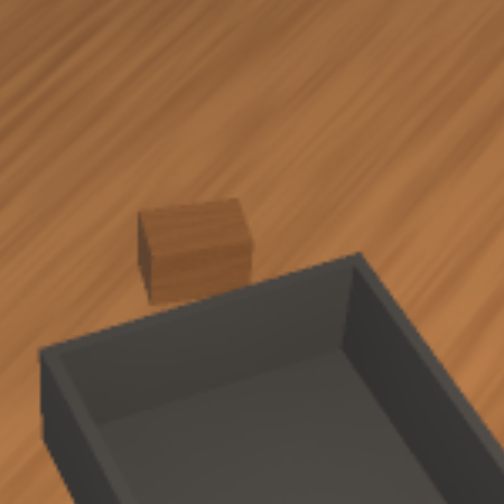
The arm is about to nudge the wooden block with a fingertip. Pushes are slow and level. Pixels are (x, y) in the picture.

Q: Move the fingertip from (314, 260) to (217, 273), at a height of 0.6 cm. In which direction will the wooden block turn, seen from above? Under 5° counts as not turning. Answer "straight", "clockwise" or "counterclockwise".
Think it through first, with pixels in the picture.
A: In the picture, it goes mostly left.
The center of mass is at (194, 251). Projected to the push's height, it's at (193, 263).
The push's line passes below the center of mass.
Pushing left, below the center of mass, turns it clockwise.
Answer: clockwise
